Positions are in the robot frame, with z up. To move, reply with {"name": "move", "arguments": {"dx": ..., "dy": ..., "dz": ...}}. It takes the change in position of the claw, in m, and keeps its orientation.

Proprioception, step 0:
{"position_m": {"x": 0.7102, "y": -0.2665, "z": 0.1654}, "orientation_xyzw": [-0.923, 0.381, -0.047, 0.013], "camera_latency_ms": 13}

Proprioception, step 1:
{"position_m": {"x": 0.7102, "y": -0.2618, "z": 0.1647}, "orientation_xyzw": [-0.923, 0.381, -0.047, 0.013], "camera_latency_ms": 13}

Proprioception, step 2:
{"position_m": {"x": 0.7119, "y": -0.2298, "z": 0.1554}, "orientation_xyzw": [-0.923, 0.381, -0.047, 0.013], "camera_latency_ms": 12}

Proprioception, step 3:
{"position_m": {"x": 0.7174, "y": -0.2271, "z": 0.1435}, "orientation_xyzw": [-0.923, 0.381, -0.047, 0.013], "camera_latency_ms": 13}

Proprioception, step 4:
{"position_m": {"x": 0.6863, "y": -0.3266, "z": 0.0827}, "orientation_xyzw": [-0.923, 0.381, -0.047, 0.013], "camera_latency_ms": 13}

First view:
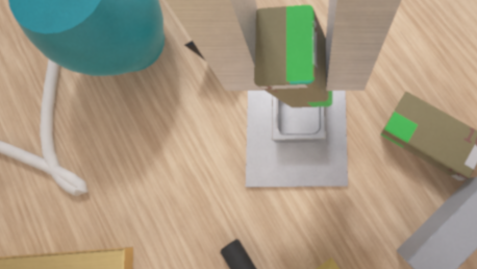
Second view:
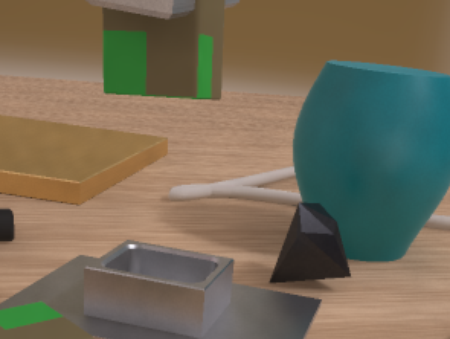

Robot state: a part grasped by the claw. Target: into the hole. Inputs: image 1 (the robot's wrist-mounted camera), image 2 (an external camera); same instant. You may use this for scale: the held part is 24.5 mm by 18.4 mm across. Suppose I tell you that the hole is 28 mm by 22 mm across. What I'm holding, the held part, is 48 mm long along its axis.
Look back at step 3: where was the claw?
{"x": 0.7174, "y": -0.2271, "z": 0.1435}
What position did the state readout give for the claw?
{"x": 0.6863, "y": -0.3266, "z": 0.0827}
